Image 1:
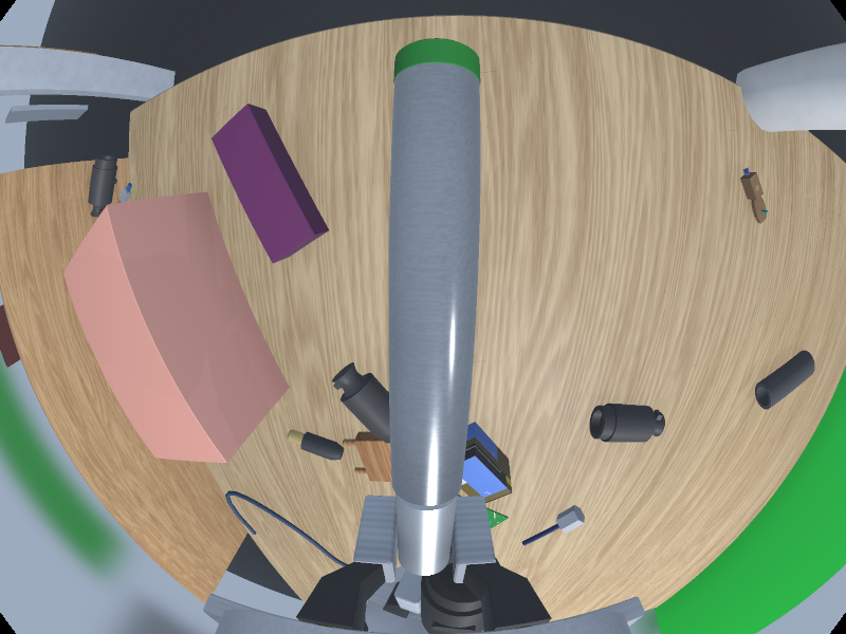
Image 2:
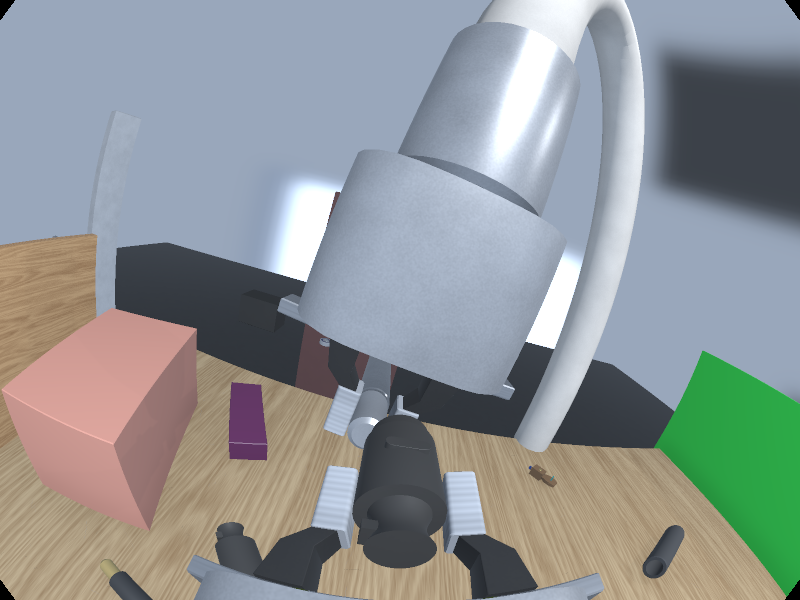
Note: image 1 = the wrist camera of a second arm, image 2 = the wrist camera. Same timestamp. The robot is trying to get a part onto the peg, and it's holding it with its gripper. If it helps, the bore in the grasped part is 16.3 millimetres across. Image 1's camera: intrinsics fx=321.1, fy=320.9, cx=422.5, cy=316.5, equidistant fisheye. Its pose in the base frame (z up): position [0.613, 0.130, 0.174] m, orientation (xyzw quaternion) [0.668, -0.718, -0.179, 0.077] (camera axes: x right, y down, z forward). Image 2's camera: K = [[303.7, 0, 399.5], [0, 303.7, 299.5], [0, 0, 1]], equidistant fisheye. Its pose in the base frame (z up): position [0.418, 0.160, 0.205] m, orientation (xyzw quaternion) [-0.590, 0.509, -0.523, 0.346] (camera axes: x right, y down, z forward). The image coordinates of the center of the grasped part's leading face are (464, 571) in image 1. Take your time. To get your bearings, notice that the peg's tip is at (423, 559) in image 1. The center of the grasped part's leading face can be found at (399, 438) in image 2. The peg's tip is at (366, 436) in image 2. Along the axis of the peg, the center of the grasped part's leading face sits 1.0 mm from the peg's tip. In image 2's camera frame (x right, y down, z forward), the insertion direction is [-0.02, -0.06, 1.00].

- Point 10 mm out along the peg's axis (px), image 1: (422, 574)
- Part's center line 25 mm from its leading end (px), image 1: (458, 600)
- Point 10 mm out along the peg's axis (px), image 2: (363, 448)
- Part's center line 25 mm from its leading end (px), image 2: (399, 479)
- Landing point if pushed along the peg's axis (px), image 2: (399, 437)
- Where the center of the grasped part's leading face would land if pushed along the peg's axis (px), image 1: (464, 569)
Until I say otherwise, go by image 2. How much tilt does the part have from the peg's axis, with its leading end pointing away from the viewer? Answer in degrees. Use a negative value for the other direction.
-4
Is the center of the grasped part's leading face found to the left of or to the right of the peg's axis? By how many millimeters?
Right, 13.3 mm
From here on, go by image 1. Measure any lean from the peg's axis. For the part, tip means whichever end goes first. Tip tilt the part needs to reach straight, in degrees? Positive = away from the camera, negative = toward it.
+4°
